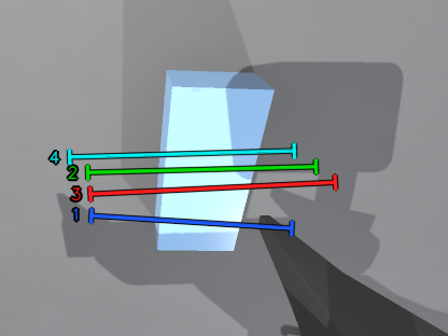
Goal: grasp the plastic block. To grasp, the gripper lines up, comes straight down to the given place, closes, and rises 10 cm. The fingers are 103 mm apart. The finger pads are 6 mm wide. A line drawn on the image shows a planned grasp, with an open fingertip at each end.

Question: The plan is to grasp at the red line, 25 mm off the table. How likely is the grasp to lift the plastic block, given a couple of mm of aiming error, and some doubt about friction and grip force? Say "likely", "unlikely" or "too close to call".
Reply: unlikely
